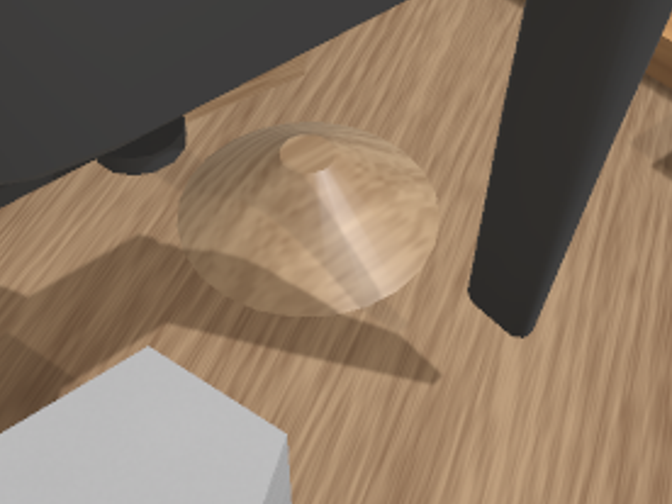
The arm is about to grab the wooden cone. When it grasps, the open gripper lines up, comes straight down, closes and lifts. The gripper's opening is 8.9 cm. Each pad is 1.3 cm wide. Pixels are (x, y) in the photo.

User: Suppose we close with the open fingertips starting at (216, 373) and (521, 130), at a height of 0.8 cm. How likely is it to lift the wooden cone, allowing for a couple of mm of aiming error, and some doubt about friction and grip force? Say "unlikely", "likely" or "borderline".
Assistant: unlikely
